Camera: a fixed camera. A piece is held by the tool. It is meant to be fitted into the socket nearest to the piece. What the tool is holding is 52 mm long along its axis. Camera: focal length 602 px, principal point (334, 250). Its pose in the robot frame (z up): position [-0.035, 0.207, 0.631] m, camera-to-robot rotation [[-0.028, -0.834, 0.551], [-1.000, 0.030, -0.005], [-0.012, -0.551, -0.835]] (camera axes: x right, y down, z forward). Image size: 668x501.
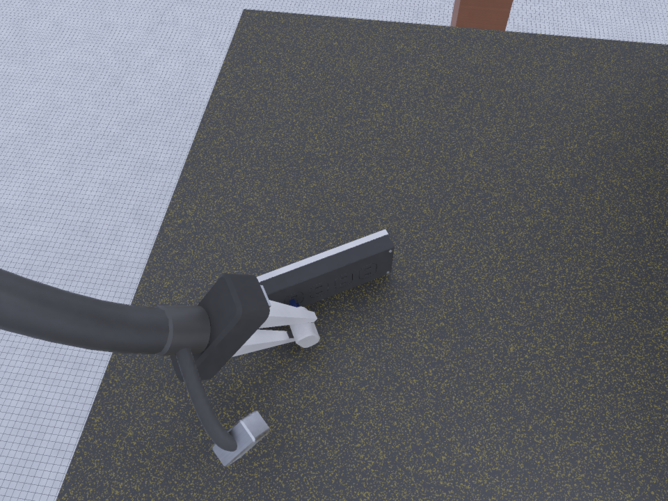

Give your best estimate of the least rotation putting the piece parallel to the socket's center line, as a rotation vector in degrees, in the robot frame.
[-1, 1, 4]
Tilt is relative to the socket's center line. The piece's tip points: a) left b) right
b
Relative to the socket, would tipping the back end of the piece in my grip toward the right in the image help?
Yes
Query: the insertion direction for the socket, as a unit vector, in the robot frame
[0.93, 0.38, 0.00]
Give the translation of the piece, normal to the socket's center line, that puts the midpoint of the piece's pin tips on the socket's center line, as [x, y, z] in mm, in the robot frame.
[0.5, -1.2, -1.1]
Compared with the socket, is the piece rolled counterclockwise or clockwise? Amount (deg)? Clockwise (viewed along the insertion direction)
Unclear from this view: somewhere between 6° clockwise and 32° counterclockwise. I'd look again from closer, or from another side.
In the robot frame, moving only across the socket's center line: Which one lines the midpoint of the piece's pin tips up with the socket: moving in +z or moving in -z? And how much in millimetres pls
Can't tell exactly from this view: somewhere between 4.0 mm -z and 7.0 mm +z. I'd look again from closer, or from another side.
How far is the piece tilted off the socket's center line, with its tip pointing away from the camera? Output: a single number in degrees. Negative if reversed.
-1
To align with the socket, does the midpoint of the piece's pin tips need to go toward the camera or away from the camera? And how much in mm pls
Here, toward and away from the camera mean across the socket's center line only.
Unclear from this view: probably between 0.0 mm and 10.0 mm away. A closer look or another angle would help.
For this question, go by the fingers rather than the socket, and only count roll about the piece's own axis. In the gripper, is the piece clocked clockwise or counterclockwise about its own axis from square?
Clockwise
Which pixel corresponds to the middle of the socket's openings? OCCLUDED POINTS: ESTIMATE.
(294, 299)
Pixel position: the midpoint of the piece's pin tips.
(293, 301)
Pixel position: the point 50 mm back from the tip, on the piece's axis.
(307, 340)
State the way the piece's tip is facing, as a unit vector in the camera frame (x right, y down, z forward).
[-0.34, -0.80, 0.50]
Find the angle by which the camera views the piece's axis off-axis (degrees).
63°
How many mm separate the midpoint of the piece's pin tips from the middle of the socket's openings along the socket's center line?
2.5 mm
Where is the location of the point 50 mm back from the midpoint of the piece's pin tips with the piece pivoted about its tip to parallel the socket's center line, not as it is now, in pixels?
(310, 338)
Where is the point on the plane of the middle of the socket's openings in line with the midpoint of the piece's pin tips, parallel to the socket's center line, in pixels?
(292, 299)
